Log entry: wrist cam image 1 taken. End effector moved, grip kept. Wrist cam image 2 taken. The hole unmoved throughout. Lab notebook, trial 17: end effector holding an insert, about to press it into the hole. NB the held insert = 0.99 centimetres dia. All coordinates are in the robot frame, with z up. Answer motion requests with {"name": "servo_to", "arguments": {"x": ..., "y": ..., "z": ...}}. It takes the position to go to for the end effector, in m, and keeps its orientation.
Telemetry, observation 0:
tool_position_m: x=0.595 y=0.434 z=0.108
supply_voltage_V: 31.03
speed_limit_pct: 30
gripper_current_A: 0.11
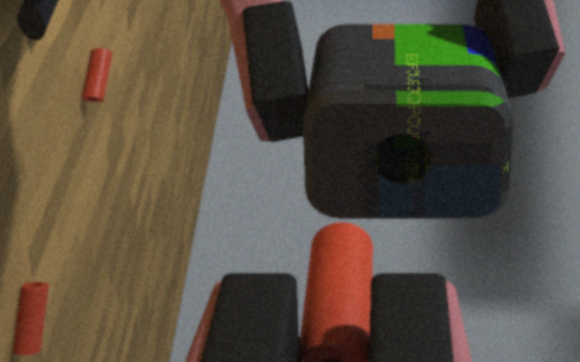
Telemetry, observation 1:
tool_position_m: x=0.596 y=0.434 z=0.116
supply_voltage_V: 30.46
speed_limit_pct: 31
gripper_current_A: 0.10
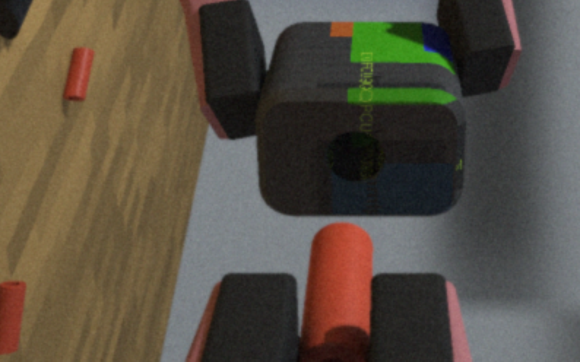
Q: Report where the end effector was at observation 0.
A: x=0.595 y=0.434 z=0.108
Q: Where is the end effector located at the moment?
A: x=0.596 y=0.434 z=0.116
